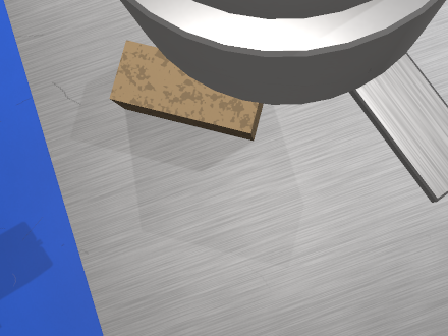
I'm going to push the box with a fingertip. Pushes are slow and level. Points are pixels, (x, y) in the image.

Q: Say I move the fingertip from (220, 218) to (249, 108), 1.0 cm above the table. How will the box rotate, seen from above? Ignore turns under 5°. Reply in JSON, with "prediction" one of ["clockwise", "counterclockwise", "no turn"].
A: {"prediction": "counterclockwise"}
